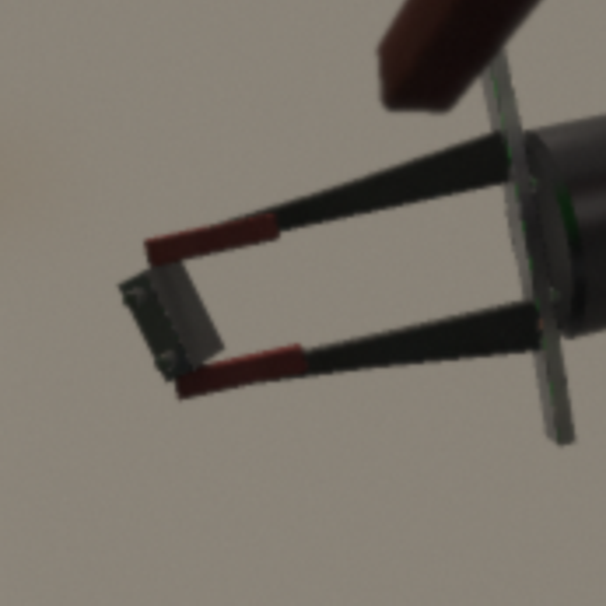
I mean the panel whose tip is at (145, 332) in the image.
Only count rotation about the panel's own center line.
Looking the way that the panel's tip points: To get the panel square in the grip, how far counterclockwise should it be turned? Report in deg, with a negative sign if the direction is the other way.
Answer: 16
